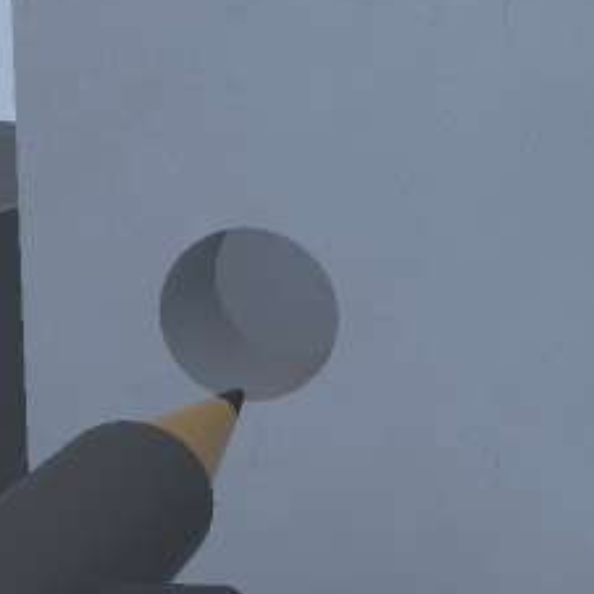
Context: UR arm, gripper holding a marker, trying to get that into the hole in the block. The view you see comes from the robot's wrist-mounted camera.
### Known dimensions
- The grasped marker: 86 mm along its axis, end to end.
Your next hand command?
Move the marker 6 mm toward the top of the picture. Then guide it straight in.
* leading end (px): (238, 394)
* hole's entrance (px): (249, 315)
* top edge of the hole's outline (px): (244, 227)
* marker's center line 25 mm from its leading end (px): (166, 465)
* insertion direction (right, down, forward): [-0.02, -0.17, 0.99]
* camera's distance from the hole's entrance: 19.3 cm
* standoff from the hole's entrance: 11 mm
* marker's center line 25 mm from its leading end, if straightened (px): (167, 465)
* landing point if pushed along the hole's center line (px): (263, 369)
